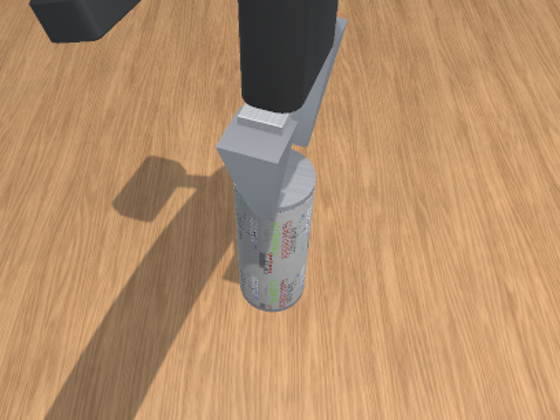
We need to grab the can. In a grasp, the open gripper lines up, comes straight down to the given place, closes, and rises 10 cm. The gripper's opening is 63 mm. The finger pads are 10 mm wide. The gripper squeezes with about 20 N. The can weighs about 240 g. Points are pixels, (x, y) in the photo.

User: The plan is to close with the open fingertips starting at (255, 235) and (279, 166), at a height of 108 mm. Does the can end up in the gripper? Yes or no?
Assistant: Yes
